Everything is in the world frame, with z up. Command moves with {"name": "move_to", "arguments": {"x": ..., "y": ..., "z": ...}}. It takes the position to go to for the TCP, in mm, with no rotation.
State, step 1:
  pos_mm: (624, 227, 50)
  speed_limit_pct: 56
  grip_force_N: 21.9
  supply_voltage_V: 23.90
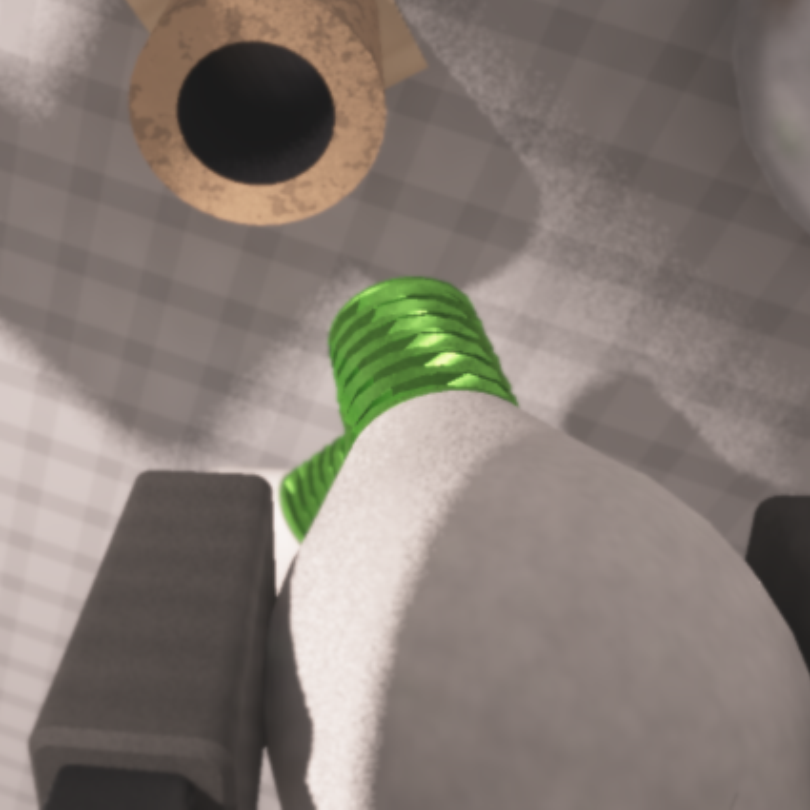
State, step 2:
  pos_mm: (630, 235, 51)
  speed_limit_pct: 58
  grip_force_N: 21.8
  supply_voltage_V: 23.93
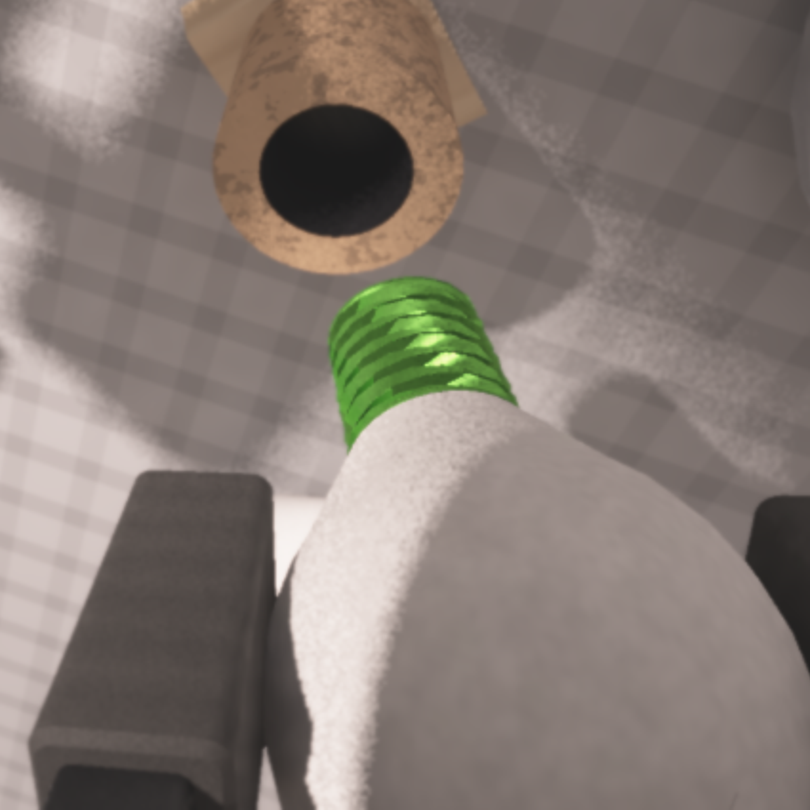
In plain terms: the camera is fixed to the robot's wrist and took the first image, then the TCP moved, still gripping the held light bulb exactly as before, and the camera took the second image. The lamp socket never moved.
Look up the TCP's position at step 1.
(624, 227, 50)

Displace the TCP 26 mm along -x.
{"name": "move_to", "arguments": {"x": 604, "y": 235, "z": 51}}
